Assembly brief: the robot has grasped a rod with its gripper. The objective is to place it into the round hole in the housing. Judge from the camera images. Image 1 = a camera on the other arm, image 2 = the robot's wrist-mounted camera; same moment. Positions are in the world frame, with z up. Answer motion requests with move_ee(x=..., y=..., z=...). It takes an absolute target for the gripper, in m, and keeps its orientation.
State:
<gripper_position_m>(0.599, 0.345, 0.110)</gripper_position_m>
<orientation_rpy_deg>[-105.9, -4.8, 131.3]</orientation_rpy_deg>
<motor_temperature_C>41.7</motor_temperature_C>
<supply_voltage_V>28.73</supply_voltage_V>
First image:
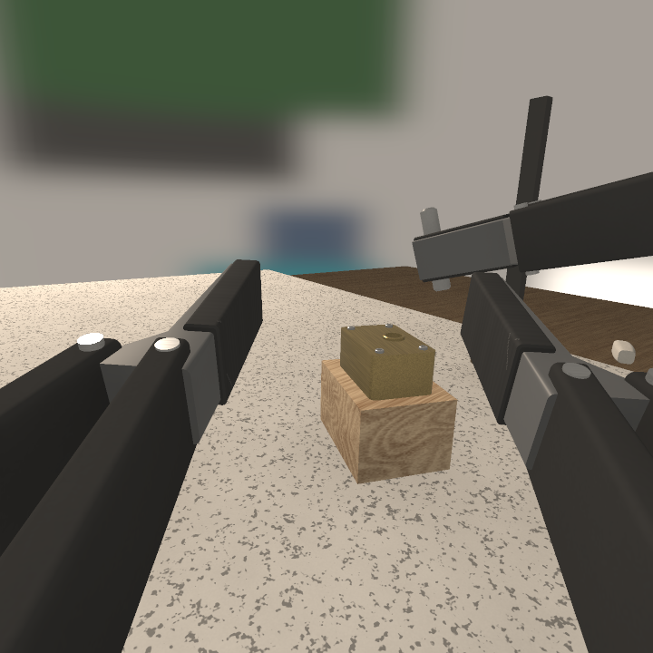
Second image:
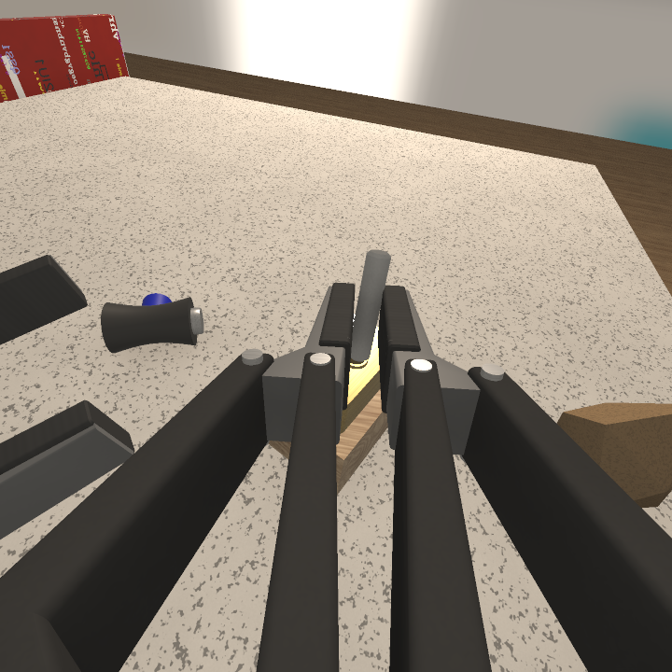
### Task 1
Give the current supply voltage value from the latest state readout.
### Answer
28.73 V
